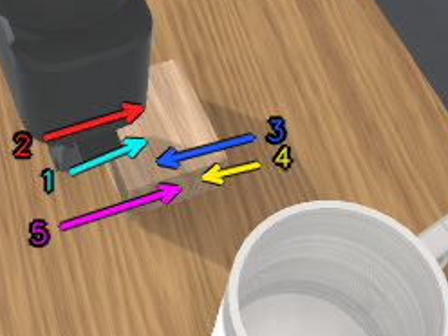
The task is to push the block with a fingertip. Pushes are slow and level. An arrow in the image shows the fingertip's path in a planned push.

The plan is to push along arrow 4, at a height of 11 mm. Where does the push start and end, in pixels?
From (257, 164) to (205, 177)

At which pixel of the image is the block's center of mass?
(153, 136)

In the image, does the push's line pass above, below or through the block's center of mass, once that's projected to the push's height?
Below it

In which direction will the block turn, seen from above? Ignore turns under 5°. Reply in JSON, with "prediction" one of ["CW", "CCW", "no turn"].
{"prediction": "CW"}
